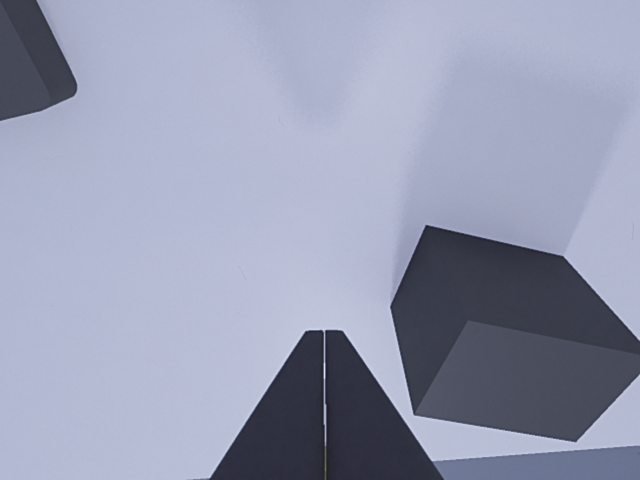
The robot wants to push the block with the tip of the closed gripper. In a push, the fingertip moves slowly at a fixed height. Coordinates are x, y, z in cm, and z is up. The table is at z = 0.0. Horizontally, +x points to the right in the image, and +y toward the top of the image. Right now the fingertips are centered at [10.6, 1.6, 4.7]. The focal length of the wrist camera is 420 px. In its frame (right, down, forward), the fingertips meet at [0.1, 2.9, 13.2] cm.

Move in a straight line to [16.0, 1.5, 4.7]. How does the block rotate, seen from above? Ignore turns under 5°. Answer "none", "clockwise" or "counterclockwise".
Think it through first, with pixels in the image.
The push goes from [324, 333] to [495, 336].
In the image, it goes mostly right.
The center of mass is at [496, 327]. Projected to the push's height, it's at [517, 367].
The push's line passes above the center of mass.
Pushing right, above the center of mass, turns it clockwise.
Answer: clockwise

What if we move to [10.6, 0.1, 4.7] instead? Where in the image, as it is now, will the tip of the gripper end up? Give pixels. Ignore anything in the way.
[323, 366]

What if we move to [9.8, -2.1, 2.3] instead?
[303, 358]

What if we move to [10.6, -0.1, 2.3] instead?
[323, 322]

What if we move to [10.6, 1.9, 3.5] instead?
[323, 302]

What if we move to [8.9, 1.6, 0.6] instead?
[279, 260]

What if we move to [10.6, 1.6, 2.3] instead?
[323, 285]

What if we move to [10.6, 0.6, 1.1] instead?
[323, 288]

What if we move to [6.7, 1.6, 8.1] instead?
[167, 430]
